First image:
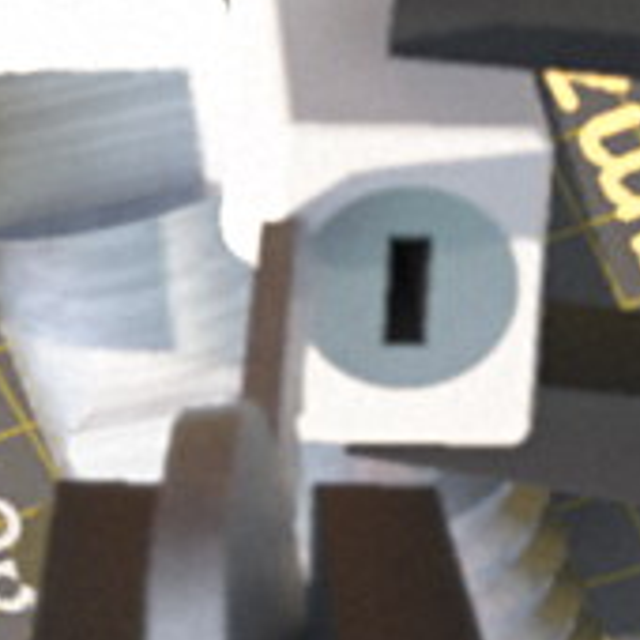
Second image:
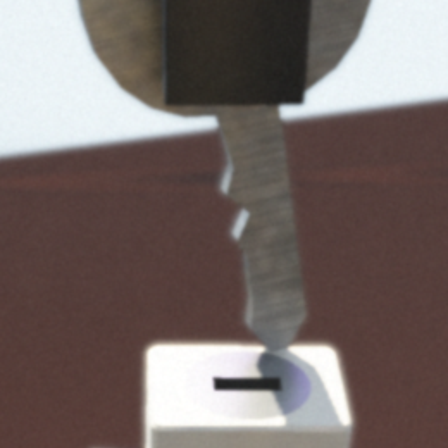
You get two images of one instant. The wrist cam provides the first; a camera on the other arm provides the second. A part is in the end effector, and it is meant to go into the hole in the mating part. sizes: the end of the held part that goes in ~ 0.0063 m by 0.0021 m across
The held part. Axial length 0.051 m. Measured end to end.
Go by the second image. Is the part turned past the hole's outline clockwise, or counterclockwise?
counterclockwise
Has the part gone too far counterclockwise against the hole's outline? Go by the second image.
Yes
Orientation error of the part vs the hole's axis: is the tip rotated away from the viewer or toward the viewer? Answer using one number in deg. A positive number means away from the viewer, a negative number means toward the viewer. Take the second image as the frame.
-4
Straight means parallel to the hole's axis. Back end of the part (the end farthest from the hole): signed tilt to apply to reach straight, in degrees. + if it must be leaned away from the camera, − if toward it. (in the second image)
-4°
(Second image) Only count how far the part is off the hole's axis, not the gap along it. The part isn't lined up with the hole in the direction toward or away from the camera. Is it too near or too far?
Too far
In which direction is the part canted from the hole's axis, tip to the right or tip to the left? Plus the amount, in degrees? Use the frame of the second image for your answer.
11° right
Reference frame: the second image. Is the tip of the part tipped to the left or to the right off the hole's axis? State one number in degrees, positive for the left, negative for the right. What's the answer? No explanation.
-11
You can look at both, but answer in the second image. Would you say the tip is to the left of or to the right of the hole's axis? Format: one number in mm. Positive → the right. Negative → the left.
+2.6
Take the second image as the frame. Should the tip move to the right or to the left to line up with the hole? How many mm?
2.6 mm left
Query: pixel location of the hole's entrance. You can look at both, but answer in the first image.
(407, 290)
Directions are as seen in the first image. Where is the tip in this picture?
(290, 233)
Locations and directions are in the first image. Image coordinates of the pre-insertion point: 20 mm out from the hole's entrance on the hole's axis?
(440, 468)
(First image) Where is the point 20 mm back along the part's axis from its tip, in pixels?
(269, 469)
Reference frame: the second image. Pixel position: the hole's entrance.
(247, 384)
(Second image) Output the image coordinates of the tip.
(276, 345)
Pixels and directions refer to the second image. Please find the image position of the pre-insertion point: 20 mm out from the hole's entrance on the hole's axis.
(259, 195)
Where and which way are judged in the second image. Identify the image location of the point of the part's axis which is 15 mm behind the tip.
(257, 205)
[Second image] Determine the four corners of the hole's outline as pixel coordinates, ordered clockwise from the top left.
(211, 377), (280, 377), (282, 391), (213, 391)
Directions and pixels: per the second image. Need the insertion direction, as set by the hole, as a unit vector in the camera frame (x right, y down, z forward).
[-0.04, 0.84, 0.55]
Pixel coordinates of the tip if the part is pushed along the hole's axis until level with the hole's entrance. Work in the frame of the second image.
(276, 349)
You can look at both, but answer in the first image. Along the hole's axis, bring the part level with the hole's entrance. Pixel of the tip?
(290, 230)
